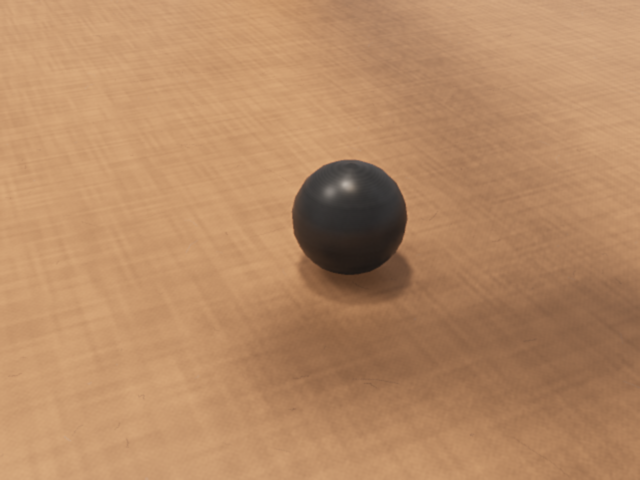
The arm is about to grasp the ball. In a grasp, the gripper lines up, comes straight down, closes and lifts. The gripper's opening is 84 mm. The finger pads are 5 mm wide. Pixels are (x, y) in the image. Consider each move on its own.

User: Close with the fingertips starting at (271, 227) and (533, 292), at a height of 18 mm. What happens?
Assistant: A finger catches its edge, and pushes it aside.

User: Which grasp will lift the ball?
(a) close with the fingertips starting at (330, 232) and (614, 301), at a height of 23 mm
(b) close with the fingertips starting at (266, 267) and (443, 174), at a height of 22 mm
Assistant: (b)

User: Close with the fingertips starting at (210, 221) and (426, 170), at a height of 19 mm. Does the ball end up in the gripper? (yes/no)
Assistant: no

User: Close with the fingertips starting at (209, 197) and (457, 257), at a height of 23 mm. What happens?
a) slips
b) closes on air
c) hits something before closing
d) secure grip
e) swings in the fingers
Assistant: a

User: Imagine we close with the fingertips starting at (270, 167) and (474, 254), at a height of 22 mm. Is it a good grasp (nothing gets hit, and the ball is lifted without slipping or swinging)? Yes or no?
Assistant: Yes
